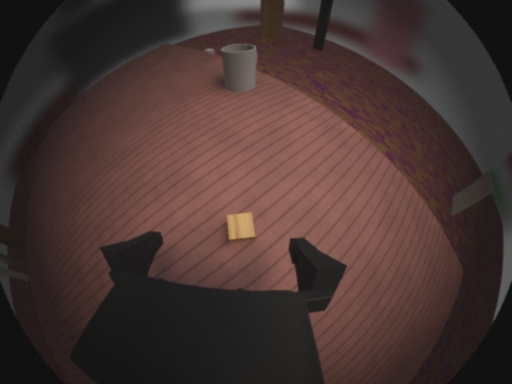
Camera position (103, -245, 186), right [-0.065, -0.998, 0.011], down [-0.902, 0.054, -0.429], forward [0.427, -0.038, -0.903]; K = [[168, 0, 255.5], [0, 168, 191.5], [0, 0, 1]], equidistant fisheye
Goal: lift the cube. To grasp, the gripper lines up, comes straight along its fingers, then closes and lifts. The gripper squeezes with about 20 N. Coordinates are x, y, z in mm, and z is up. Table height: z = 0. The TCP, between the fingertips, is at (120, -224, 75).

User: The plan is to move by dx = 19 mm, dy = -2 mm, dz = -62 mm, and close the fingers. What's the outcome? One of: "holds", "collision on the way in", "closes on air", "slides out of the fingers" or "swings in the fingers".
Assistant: holds

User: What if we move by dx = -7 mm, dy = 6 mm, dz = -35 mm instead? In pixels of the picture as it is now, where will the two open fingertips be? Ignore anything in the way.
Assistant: (175, 251) and (275, 257)

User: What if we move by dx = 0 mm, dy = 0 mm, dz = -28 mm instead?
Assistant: (177, 243) and (282, 248)

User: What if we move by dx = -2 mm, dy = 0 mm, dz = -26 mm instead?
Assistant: (176, 245) and (283, 250)
